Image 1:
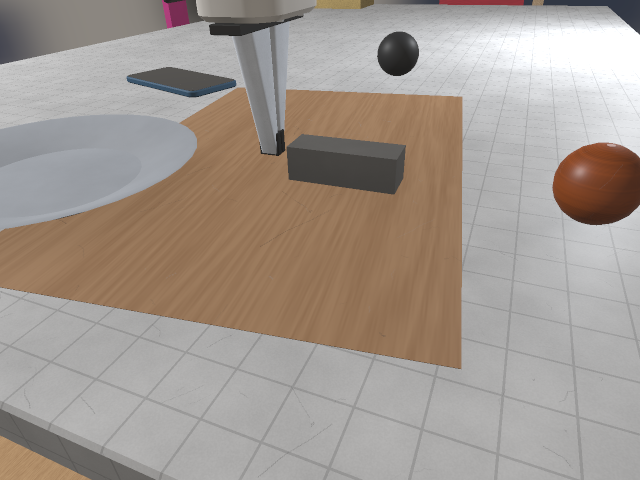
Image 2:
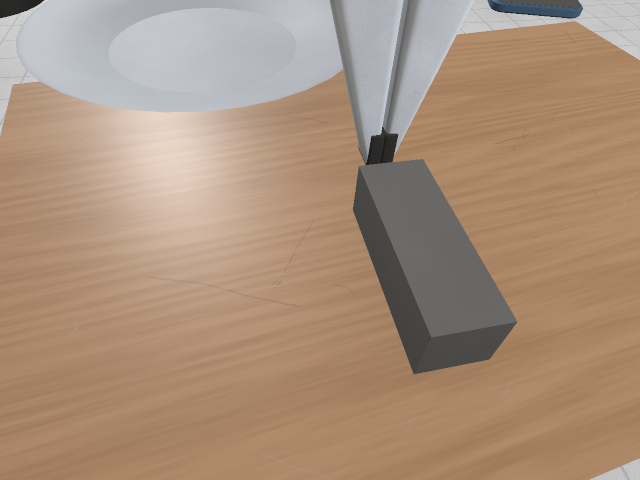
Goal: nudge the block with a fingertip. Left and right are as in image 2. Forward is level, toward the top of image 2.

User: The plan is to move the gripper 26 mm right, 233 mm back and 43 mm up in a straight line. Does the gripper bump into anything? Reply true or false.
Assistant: true
